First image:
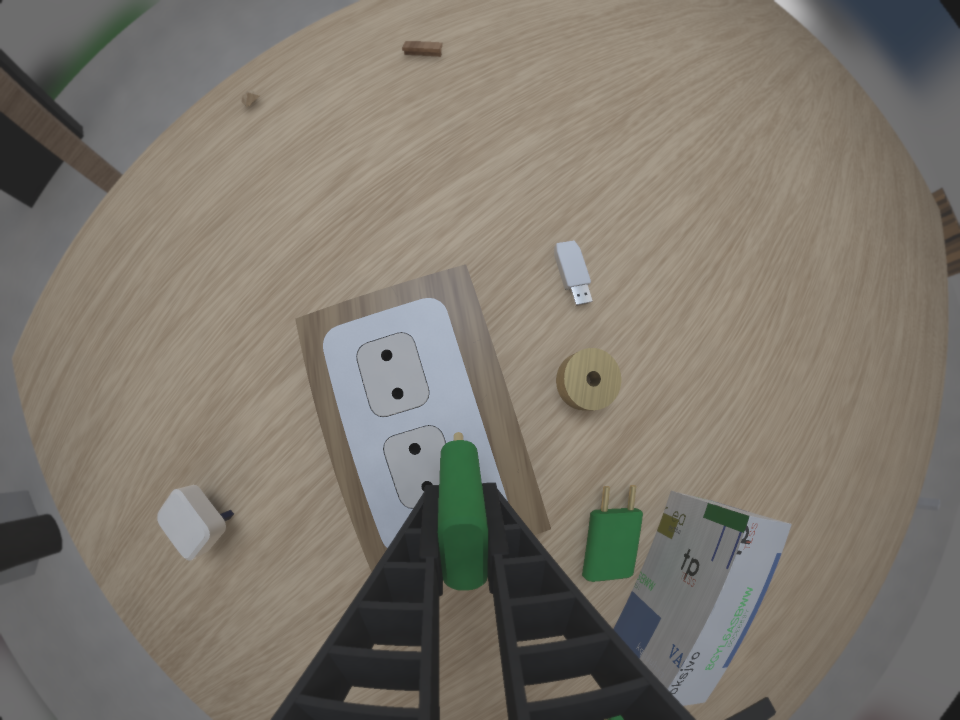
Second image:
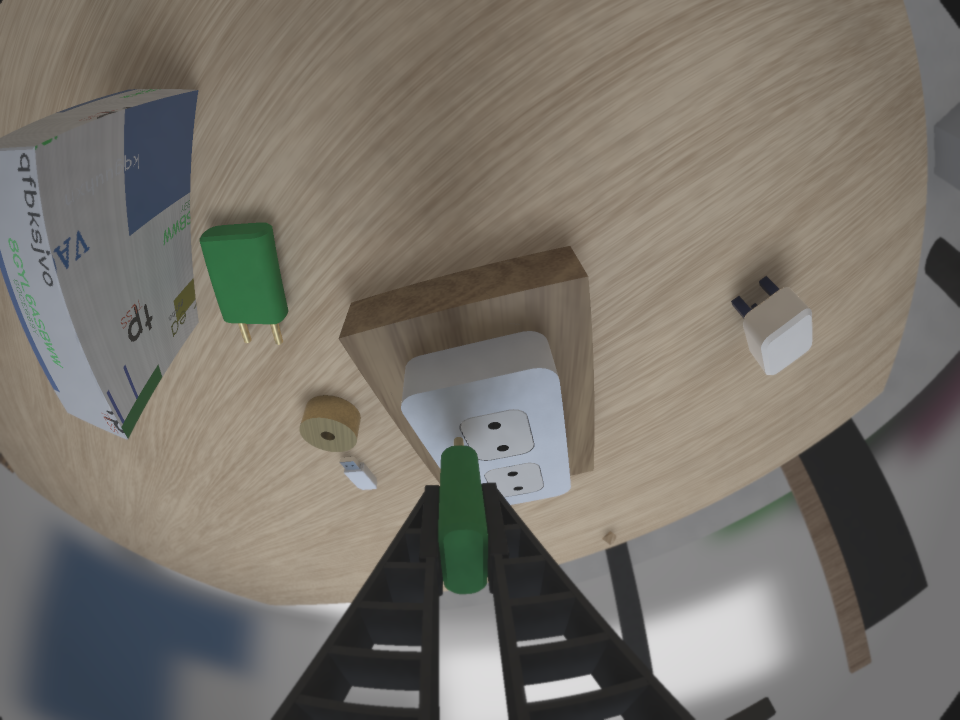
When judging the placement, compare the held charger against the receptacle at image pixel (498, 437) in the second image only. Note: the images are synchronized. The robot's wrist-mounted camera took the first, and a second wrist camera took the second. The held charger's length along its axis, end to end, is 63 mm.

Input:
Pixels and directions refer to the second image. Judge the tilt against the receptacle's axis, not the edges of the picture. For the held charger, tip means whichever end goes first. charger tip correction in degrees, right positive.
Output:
2

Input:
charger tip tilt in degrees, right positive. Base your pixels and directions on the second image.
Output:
-2

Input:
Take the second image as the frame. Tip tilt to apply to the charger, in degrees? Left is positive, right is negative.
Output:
-2°

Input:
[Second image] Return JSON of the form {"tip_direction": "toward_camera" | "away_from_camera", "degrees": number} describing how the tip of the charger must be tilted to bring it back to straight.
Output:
{"tip_direction": "toward_camera", "degrees": 26}

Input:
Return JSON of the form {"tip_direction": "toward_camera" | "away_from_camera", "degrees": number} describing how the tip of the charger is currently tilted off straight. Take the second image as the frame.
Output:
{"tip_direction": "away_from_camera", "degrees": 26}

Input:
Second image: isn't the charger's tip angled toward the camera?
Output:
no

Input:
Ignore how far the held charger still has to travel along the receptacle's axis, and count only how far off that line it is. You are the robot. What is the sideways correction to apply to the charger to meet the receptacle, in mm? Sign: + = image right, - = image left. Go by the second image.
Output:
+18.4 mm

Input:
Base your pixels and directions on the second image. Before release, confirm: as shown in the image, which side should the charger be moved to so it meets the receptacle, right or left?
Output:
Right

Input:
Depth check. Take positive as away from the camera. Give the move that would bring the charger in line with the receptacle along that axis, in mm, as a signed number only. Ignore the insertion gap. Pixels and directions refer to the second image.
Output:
-5.7

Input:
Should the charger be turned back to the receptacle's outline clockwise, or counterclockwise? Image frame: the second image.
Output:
counterclockwise
